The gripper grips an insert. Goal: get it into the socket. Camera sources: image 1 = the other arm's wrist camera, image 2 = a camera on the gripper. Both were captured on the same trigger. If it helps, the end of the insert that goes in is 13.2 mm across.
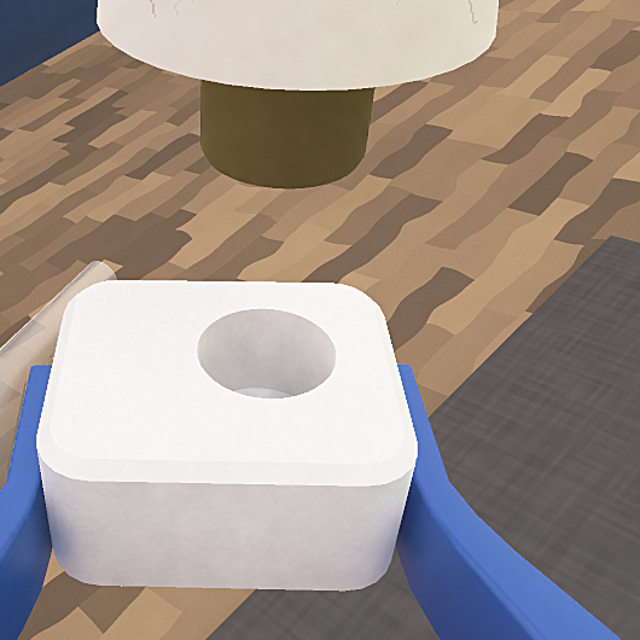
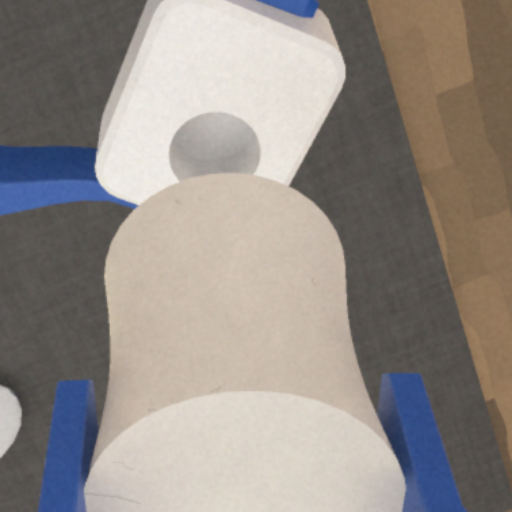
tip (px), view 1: (281, 150)
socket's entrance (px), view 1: (266, 350)
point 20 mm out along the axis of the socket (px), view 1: (280, 163)
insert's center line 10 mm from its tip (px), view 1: (291, 26)
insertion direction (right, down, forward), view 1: [0.00, 0.78, 0.62]
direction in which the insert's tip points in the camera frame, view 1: [0.00, 0.78, 0.62]
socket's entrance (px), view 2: (214, 154)
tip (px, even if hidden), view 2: (220, 231)
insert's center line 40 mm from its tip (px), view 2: (238, 454)
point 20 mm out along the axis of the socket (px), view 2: (220, 226)
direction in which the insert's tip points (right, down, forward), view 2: [0.01, -0.60, 0.80]
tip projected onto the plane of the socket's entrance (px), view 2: (214, 154)
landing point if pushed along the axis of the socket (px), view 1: (266, 350)
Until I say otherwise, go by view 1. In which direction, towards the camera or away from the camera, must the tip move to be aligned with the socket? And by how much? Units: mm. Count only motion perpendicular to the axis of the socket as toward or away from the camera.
0.0 mm
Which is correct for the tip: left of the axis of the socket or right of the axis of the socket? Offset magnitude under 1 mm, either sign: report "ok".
ok
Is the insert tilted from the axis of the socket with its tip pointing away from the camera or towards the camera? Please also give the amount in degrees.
0°
